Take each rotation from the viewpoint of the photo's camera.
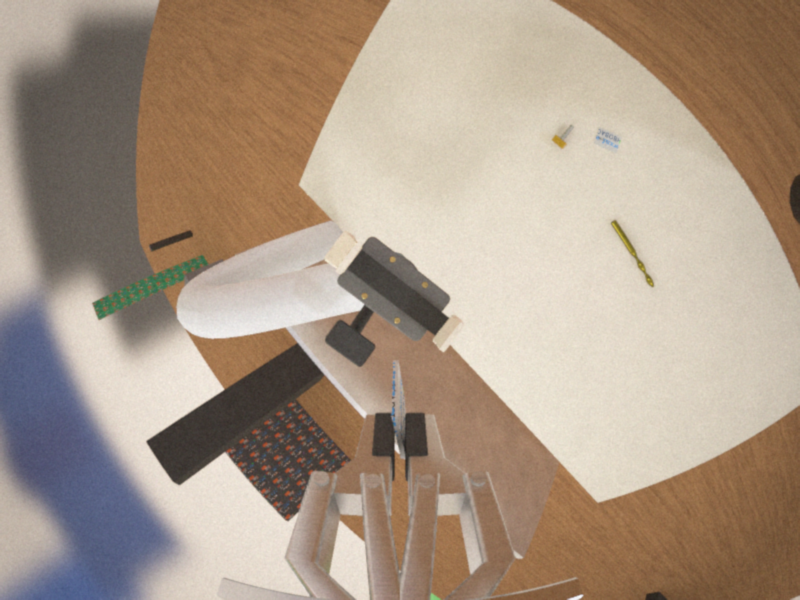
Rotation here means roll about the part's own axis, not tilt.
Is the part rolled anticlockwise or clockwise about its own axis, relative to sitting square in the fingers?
anticlockwise
